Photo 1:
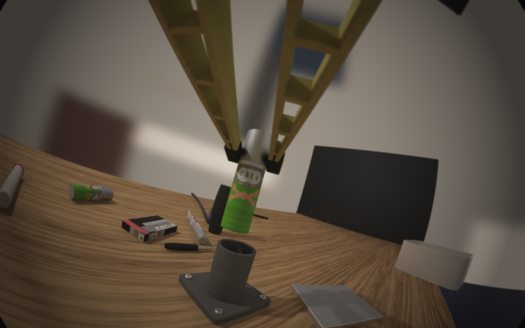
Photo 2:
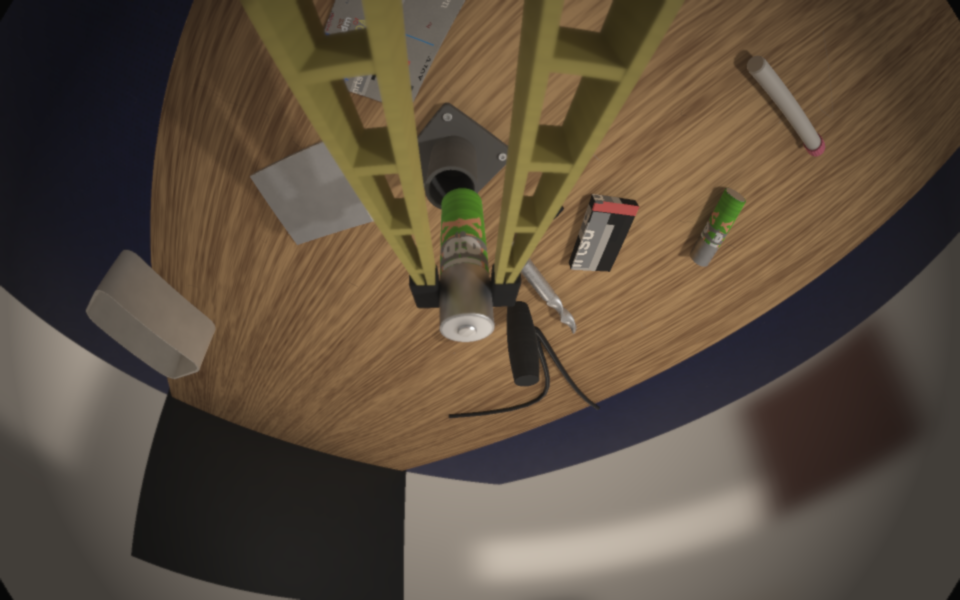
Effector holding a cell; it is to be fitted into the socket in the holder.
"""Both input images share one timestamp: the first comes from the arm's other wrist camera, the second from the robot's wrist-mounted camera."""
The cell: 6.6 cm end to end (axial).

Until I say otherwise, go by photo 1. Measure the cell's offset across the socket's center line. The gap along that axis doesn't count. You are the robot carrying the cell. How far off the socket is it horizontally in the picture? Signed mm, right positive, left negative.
-4.7 mm
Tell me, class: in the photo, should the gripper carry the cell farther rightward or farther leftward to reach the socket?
It should carry it farther rightward.
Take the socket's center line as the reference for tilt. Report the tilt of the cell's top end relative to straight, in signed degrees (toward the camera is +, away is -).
-5°
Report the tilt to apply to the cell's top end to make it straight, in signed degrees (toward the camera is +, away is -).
+5°
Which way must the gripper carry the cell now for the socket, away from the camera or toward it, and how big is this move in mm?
Toward the camera, 2.2 mm.
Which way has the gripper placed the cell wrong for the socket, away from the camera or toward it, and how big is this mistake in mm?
Away from the camera, 2.2 mm.
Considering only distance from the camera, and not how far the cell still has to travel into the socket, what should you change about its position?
Move it closer to the camera
